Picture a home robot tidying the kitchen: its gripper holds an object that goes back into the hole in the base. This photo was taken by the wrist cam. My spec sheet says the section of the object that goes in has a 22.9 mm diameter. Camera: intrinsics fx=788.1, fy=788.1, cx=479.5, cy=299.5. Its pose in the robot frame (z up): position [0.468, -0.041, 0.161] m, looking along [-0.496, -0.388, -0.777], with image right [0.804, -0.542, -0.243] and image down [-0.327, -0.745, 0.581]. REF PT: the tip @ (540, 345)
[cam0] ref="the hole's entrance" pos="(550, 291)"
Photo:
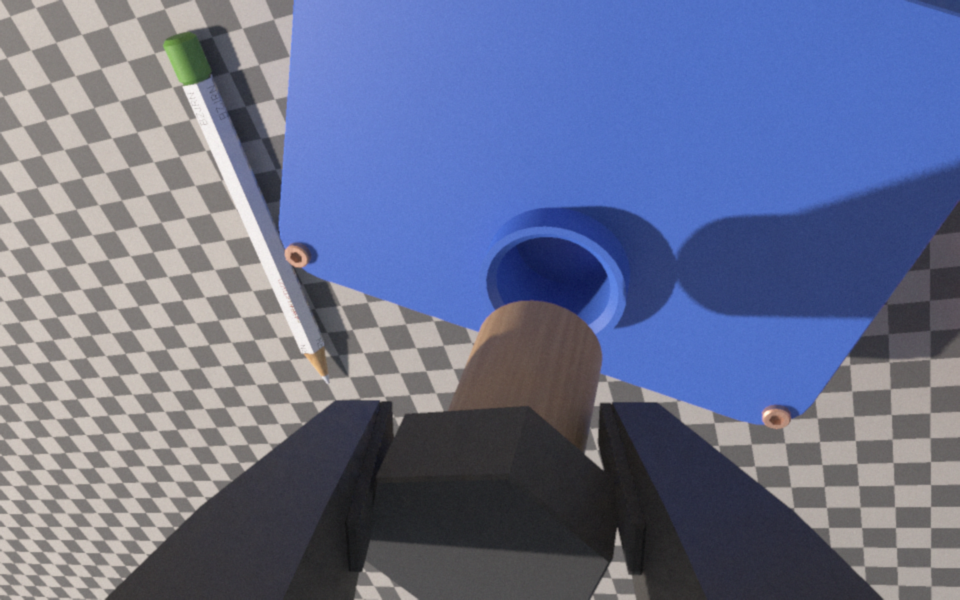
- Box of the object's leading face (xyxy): [490, 303, 592, 384]
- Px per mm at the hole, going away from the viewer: 4.0
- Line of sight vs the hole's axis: 37°
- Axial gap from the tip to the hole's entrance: 18 mm
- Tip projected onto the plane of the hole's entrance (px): (557, 289)

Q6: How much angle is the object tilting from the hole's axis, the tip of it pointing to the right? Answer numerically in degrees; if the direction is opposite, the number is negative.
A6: 0

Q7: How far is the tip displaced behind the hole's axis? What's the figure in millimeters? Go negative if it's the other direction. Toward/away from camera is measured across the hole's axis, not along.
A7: -1

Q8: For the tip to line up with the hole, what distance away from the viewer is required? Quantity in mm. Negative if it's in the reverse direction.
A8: +1

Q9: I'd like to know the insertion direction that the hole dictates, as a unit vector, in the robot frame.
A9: [0.00, 0.00, -1.00]

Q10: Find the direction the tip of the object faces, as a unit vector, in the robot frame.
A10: [0.00, 0.00, -1.00]

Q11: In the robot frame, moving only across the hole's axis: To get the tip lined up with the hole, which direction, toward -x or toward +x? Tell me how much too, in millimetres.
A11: -x, 1 mm

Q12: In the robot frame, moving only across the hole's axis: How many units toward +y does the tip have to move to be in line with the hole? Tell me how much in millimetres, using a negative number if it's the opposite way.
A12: 0
